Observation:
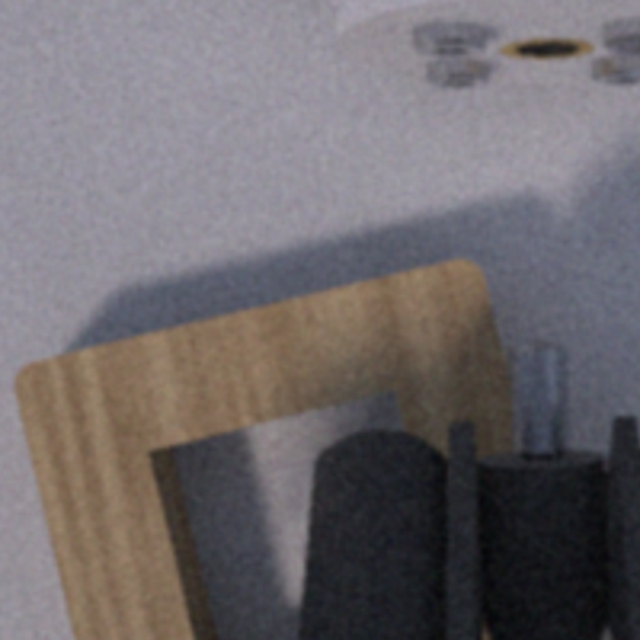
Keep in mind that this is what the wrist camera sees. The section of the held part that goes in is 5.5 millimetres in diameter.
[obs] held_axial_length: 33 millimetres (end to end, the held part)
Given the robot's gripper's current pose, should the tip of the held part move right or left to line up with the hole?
Right
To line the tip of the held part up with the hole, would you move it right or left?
Right
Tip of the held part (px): (538, 341)
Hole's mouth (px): (547, 49)
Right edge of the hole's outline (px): (580, 48)
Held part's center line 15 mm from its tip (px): (543, 500)
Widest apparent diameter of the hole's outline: 67 px
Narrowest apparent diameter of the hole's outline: 15 px
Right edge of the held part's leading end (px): (559, 340)
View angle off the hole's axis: 77.5 degrees
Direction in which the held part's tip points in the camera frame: [-0.03, -1.00, 0.01]
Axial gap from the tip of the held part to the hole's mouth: 27 mm
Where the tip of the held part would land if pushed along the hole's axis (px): (531, 53)
